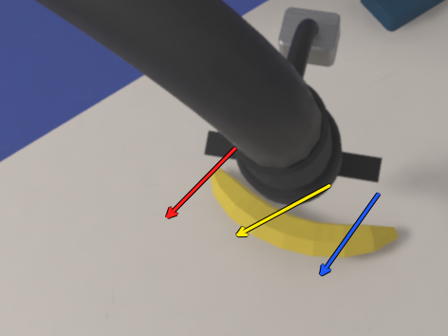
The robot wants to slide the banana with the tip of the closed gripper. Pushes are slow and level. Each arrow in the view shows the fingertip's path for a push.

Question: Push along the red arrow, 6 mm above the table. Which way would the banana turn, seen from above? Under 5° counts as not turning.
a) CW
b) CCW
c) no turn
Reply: b
